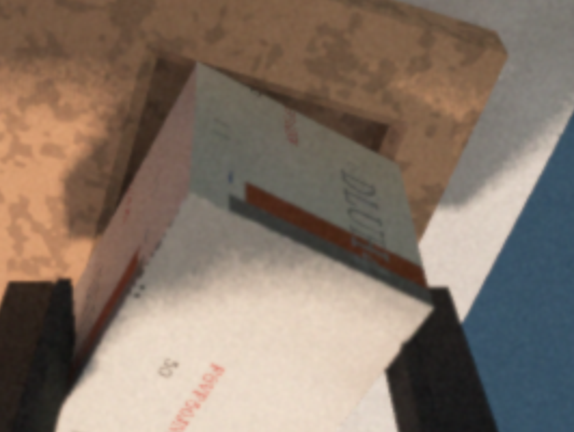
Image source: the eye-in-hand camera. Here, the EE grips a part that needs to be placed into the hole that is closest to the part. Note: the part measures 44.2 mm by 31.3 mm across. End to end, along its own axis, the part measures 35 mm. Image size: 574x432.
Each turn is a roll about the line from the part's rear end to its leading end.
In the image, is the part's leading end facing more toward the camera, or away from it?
away
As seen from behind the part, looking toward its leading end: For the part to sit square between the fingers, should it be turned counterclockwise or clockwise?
counterclockwise
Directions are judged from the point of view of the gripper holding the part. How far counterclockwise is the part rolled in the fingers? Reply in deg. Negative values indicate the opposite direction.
-28
